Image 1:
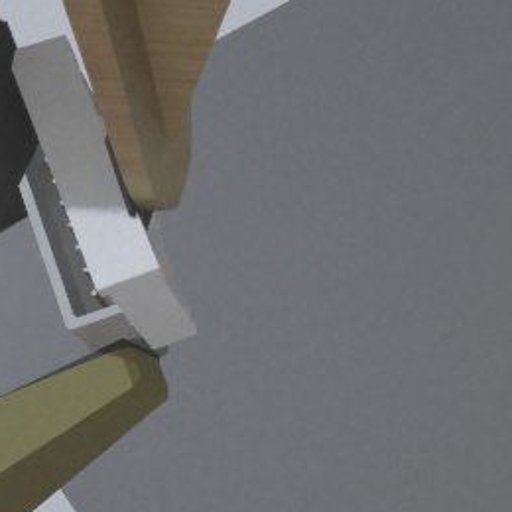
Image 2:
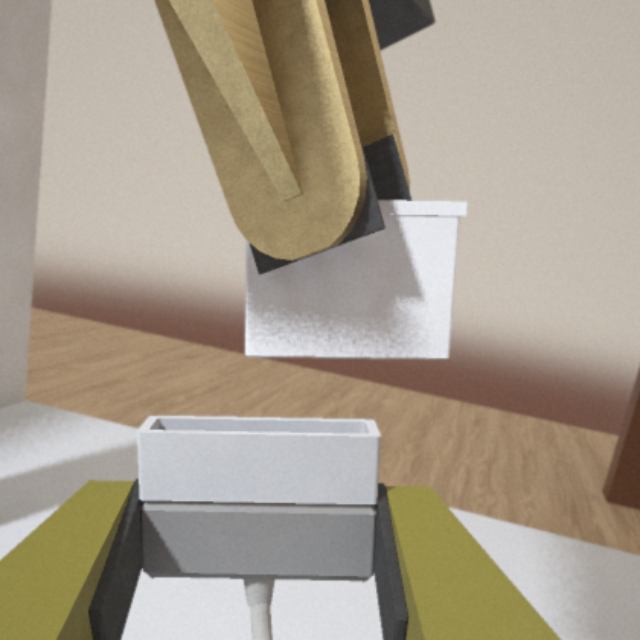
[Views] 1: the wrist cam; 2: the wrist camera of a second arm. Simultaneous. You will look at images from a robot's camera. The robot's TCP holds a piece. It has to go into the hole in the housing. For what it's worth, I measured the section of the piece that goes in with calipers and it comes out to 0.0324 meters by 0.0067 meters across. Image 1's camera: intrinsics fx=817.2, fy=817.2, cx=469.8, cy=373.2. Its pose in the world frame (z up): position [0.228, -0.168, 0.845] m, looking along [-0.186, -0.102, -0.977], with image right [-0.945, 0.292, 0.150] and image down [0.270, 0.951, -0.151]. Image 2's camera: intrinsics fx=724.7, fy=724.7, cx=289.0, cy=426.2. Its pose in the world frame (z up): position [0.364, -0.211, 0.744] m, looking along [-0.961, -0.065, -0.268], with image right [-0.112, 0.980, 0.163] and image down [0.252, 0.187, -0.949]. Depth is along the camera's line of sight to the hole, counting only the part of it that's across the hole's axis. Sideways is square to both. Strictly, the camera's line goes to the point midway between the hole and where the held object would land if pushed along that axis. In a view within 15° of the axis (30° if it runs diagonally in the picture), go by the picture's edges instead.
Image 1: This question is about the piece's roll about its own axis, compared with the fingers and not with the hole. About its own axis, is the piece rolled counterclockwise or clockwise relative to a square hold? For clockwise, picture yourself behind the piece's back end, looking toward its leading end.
Counterclockwise
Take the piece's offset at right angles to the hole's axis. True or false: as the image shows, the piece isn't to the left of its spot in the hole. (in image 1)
True
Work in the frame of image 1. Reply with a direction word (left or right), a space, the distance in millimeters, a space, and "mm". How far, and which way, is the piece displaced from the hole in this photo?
right 6.3 mm
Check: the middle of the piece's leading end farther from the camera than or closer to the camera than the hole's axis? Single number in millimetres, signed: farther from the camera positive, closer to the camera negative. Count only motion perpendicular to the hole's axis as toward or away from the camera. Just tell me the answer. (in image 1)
-15.4
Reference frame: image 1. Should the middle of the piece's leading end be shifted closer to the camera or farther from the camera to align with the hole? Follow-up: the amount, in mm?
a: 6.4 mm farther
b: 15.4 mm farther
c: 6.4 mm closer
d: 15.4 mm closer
b
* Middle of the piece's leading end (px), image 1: x=137, y=245
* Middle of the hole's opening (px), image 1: x=66, y=220
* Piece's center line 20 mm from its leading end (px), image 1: x=91, y=174
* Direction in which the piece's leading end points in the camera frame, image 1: [-0.10, 0.29, 0.95]
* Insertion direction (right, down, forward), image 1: [-0.10, 0.29, 0.95]
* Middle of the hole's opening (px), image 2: x=260, y=425
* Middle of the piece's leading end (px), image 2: x=346, y=355
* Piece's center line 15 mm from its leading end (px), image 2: x=349, y=260
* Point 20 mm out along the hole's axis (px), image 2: x=260, y=293
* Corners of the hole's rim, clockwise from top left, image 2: x=157, y=418, x=365, y=421, x=369, y=433, x=148, y=429
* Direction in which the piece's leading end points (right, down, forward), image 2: [-0.02, 0.97, 0.26]
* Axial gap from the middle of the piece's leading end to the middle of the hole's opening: 9.6 mm
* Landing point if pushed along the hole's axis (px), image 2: x=344, y=412
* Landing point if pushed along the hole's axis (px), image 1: x=154, y=272
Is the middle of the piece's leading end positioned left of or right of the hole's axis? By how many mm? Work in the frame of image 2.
Right, 13.3 mm
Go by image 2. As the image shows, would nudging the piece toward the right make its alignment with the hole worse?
Yes
